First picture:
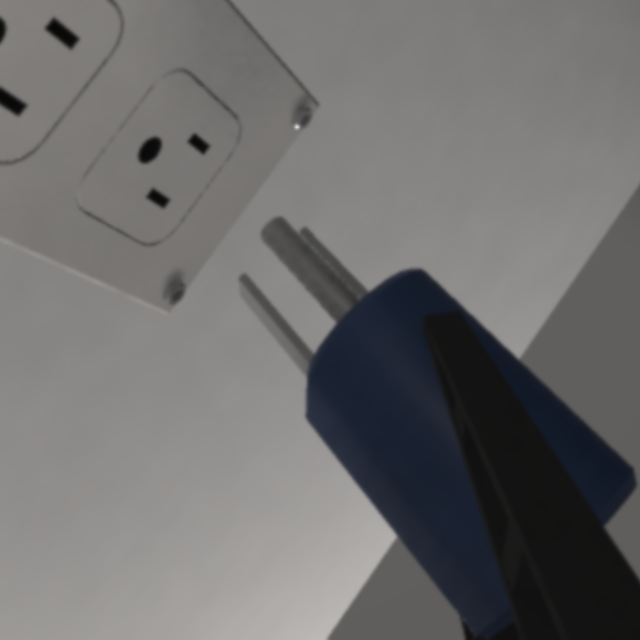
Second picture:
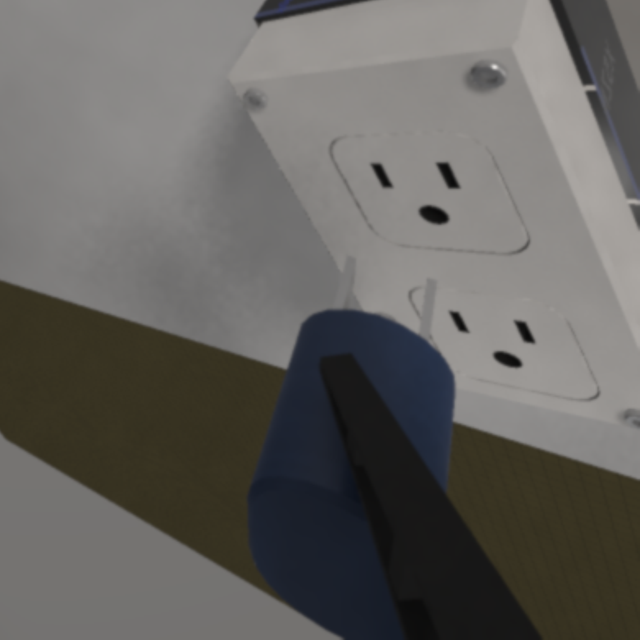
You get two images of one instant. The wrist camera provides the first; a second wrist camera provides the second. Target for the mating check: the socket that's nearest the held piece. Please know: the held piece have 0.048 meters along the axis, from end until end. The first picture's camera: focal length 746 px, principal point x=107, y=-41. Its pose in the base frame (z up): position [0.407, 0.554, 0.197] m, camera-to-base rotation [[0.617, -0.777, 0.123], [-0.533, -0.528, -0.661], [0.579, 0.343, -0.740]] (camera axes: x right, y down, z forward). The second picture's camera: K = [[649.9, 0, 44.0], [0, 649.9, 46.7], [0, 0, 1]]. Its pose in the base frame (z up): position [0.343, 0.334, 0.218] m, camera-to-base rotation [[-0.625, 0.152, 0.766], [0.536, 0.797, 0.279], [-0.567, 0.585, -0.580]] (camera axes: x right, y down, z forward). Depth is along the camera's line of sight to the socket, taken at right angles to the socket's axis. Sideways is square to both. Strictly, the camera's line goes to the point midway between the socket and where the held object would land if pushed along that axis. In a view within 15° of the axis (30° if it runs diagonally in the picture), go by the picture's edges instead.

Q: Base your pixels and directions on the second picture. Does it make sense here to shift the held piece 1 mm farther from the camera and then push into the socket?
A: No. That move goes the wrong way. Tilt the held piece's back end 4 degrees left and 9 degrees farther from the camera, pivoting on its tip. Roll it 23 degrees counterclockwise, as seen from its back end. Move the held piece 1 mm closer to the camera. Then guide it straight in.
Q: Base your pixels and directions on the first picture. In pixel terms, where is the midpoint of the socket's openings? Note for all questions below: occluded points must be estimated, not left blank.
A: x=165, y=161
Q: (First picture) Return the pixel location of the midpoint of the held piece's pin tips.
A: x=270, y=244
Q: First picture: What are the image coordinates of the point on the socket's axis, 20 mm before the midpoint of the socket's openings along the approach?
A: x=243, y=227
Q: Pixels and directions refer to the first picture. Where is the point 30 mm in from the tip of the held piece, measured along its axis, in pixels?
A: x=427, y=418
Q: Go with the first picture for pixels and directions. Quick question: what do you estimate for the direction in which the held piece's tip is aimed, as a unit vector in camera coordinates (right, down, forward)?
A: [-0.54, -0.50, 0.68]
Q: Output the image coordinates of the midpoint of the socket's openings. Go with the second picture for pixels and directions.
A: x=423, y=194
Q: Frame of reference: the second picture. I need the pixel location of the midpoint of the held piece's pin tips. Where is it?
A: x=387, y=298
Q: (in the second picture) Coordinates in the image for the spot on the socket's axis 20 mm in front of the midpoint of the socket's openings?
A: x=398, y=270
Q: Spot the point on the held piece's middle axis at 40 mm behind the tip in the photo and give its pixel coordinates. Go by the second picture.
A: x=344, y=512
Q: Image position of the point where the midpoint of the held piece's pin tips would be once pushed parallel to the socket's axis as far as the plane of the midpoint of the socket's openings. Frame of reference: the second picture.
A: x=420, y=196
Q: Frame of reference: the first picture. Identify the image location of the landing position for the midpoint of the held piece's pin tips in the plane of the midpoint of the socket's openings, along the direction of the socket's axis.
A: x=166, y=156
